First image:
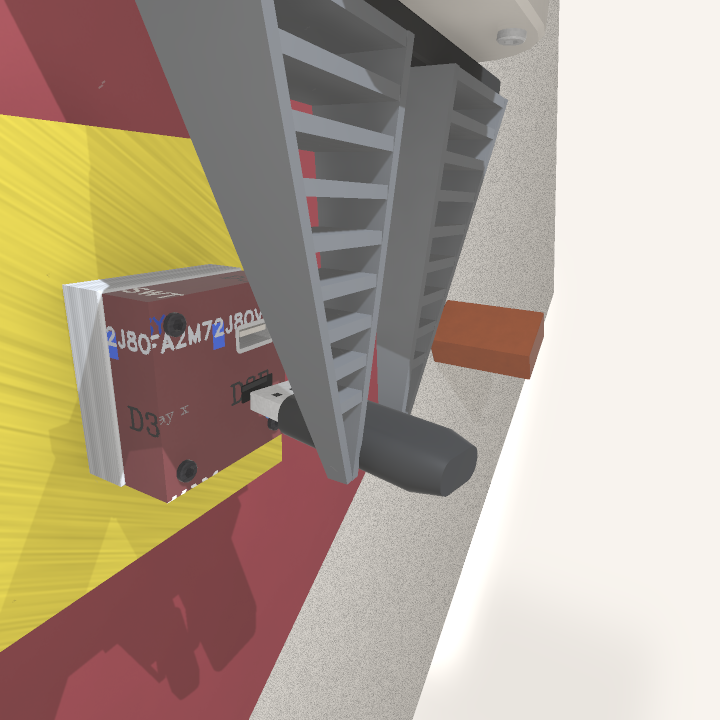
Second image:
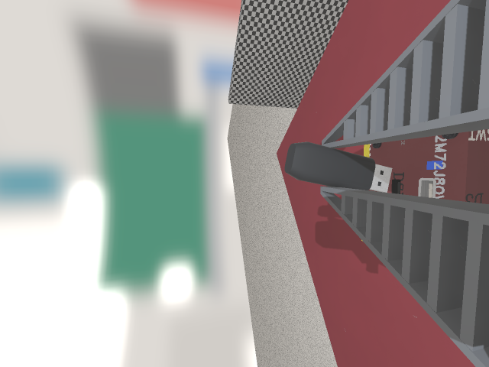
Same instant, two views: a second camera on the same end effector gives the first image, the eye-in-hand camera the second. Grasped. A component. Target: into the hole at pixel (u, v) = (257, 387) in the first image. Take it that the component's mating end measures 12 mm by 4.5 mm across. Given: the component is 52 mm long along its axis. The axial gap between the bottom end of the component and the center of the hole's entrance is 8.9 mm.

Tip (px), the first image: (269, 394)
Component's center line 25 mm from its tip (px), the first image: (347, 425)
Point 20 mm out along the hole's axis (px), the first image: (322, 404)
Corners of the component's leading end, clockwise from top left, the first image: (249, 391), (288, 379), (288, 396), (250, 410)
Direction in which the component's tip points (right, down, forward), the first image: [-0.76, -0.22, 0.61]
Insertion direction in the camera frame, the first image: [-0.87, -0.18, 0.46]
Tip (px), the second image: (385, 180)
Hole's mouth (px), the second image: (395, 191)
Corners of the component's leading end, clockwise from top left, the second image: (384, 168), (392, 168), (387, 192), (379, 191)
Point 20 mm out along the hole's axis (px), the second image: (362, 192)
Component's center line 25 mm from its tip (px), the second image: (342, 170)
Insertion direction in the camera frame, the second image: [0.97, -0.02, 0.23]
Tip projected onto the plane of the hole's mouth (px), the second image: (400, 179)
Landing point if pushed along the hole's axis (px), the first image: (241, 387)

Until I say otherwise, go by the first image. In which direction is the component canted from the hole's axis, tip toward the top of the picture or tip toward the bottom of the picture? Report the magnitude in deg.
4.9° up

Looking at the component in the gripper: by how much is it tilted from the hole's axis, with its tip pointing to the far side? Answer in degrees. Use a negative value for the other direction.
+10.3

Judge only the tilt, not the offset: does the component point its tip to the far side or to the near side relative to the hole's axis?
Far side

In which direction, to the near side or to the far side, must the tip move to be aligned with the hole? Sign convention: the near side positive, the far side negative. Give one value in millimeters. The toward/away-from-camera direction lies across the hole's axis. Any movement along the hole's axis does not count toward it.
-6.3

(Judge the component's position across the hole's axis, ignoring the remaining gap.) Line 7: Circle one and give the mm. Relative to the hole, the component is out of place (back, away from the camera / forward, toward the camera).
Forward, toward the camera, 6.3 mm
